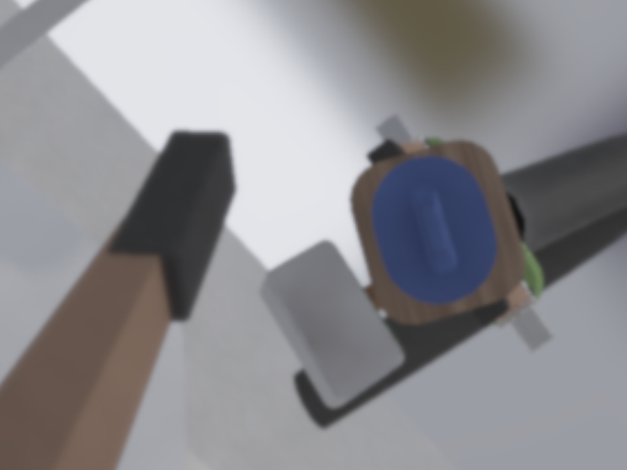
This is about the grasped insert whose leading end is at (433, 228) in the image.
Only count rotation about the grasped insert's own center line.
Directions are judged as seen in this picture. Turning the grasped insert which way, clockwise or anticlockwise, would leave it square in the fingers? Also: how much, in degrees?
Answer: 18° anticlockwise
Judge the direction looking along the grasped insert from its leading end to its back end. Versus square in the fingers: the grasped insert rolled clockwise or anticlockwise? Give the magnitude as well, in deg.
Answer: 18° clockwise
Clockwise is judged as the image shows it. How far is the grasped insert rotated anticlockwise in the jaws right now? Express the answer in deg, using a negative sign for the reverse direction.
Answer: -18
